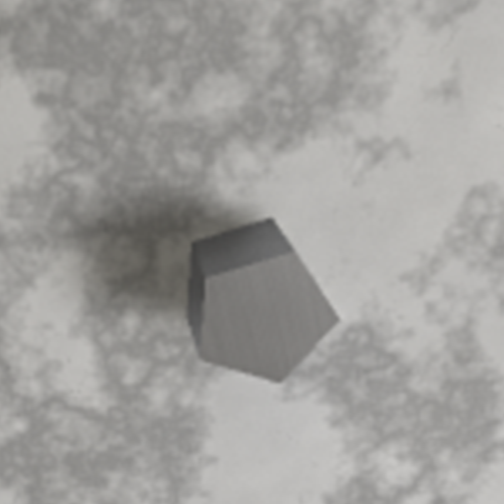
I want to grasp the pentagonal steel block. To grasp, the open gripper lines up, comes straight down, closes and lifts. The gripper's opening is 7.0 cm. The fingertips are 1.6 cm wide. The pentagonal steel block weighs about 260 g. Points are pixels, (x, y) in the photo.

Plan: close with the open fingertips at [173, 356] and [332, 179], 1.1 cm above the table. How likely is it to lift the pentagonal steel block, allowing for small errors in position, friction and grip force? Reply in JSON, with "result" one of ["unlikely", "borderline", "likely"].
{"result": "likely"}
